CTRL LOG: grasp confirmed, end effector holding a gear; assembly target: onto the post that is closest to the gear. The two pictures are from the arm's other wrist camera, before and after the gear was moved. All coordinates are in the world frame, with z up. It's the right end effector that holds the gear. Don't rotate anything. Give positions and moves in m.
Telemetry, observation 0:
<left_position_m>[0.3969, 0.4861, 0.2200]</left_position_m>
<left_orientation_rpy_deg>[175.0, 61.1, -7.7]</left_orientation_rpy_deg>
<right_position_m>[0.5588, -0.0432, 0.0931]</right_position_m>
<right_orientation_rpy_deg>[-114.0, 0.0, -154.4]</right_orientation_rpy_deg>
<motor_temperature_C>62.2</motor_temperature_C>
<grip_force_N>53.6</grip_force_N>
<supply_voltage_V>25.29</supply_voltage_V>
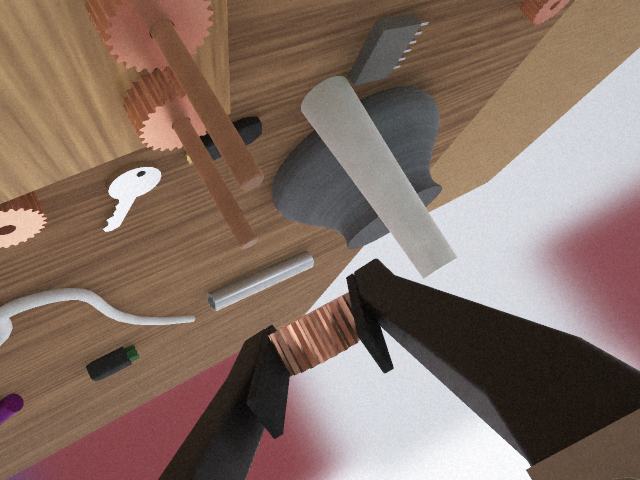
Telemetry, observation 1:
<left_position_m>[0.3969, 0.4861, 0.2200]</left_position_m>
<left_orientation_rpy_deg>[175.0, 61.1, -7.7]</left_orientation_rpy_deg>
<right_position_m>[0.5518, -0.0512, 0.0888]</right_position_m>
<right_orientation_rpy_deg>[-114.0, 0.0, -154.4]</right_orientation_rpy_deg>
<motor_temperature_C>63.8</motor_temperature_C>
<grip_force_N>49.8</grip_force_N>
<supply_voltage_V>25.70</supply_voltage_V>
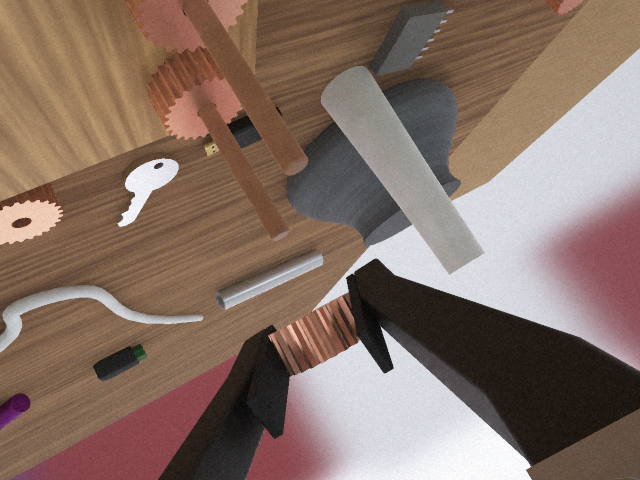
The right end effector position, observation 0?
[0.5588, -0.0432, 0.0931]

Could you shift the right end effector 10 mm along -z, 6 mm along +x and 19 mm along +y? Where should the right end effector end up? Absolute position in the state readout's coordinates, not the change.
[0.5578, -0.0322, 0.0788]

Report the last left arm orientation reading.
[175.0, 61.1, -7.7]

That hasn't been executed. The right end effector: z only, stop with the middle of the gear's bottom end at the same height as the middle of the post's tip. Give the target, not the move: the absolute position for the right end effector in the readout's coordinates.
[0.5518, -0.0512, 0.0679]
